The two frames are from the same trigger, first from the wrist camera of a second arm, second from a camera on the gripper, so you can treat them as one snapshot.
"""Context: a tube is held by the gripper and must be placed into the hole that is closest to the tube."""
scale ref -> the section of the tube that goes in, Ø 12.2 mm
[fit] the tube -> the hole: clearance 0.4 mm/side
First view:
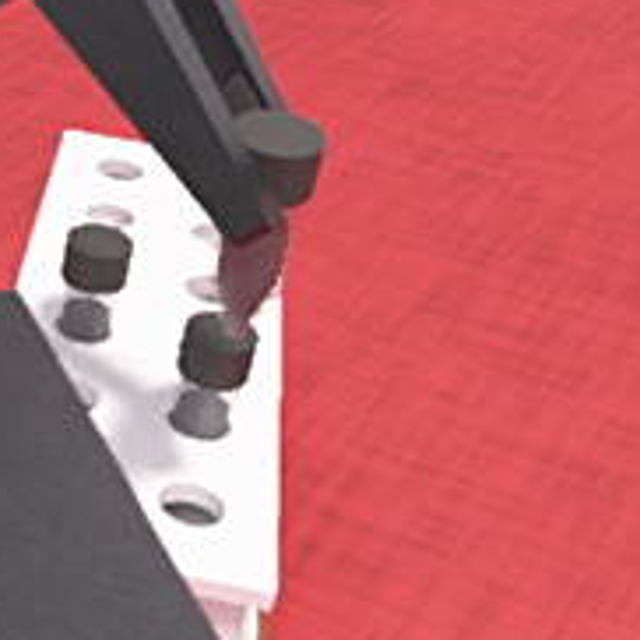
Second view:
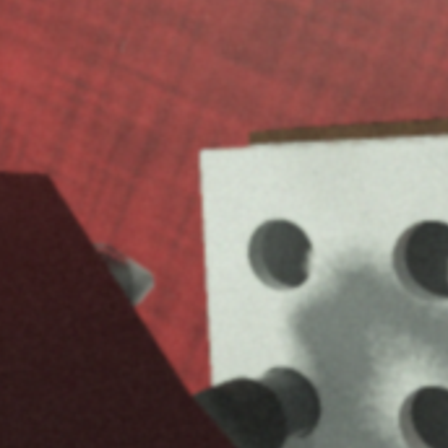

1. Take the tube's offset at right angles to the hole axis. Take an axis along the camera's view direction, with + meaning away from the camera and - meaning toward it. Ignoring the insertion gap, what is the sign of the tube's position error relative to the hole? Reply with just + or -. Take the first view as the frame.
-
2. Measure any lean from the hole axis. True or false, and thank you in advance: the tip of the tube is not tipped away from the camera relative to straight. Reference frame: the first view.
False
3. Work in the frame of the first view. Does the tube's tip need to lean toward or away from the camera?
It needs to lean toward the camera.
